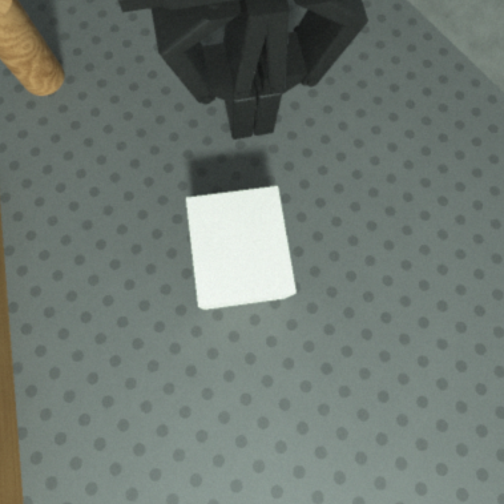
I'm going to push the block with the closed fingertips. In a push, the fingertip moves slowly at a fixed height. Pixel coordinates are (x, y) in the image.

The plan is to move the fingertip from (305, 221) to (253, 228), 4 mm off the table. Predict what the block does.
It slides, and turns counterclockwise by about 15° (seen from above).
